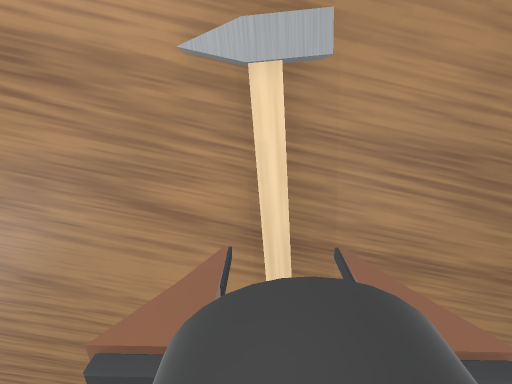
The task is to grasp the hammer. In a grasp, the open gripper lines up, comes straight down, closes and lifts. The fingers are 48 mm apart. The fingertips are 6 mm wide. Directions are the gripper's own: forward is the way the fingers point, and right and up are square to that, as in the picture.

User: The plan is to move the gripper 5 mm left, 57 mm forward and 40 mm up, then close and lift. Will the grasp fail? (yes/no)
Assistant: yes

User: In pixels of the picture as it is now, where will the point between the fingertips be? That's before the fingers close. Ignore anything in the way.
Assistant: (269, 145)

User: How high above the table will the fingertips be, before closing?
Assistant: 20 mm

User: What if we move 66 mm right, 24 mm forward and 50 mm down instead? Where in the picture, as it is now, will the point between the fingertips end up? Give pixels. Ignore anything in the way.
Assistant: (384, 301)

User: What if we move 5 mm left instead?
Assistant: (272, 252)

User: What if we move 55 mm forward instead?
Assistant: (276, 206)

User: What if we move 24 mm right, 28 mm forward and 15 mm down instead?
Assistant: (319, 248)

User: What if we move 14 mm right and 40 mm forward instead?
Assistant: (301, 216)

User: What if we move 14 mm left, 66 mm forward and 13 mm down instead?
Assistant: (256, 216)

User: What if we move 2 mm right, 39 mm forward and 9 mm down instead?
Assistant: (281, 228)
